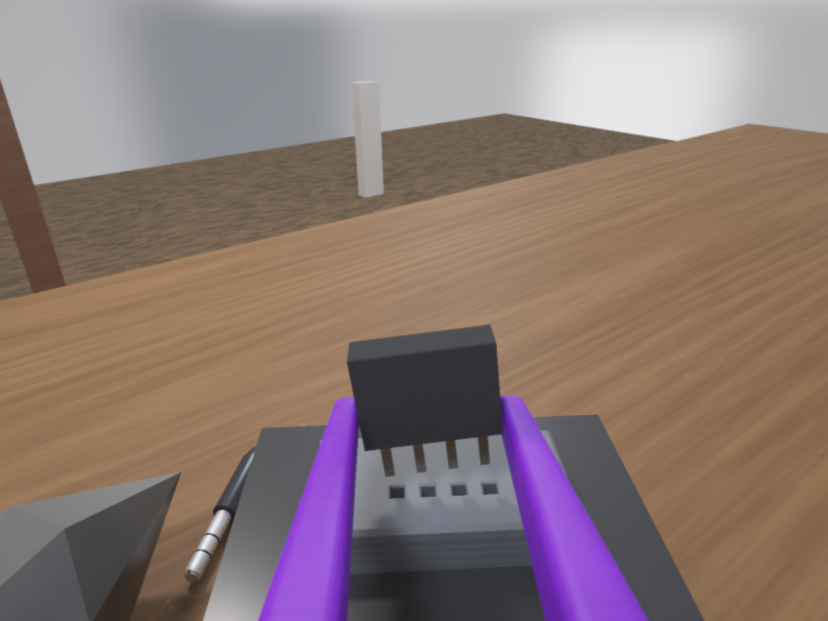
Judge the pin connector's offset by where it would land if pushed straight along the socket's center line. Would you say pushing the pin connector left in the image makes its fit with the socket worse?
Yes
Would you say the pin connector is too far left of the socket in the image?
Yes
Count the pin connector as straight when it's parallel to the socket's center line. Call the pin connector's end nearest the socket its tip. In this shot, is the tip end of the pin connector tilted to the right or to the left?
It's tilted to the right.
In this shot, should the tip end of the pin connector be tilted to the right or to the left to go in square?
It should be tilted to the left.
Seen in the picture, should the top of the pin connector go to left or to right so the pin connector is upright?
right
